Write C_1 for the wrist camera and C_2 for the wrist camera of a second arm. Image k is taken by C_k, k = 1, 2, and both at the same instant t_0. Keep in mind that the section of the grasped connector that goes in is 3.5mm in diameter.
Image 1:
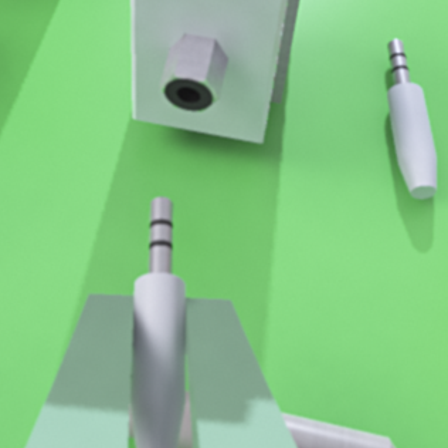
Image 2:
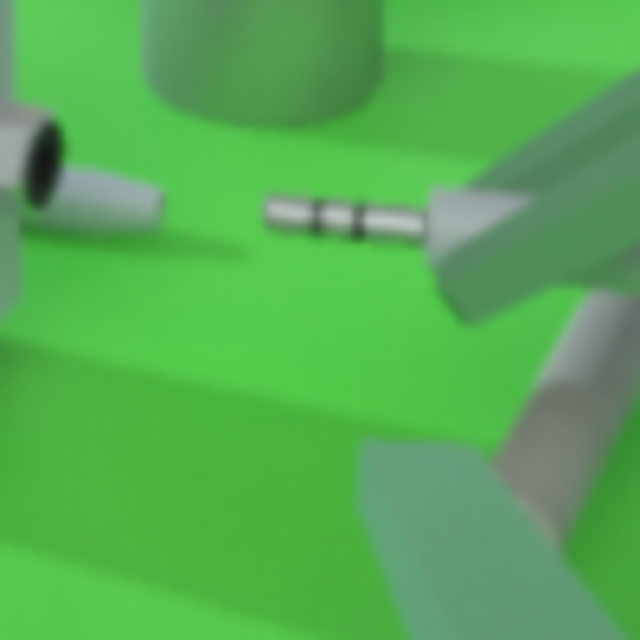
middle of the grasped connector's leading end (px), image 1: [161, 201]
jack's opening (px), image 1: [188, 94]
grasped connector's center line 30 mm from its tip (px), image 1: [157, 398]
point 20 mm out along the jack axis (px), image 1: [162, 195]
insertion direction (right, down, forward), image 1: [0.23, -0.74, 0.63]
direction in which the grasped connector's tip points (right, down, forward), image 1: [0.03, -0.75, 0.67]
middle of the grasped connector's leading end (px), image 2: [264, 212]
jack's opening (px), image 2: [44, 165]
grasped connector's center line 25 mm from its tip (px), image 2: [568, 243]
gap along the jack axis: 21.0 mm
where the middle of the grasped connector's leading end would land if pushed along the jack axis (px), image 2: [44, 165]
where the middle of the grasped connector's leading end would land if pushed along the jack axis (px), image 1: [189, 95]
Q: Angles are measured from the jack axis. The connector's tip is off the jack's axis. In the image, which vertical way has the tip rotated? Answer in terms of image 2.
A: Down
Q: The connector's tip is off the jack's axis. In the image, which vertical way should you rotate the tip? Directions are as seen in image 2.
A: Up
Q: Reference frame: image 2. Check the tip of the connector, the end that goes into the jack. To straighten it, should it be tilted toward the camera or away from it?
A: Away from it
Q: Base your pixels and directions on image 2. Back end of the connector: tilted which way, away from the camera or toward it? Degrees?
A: Away from the camera, 9°
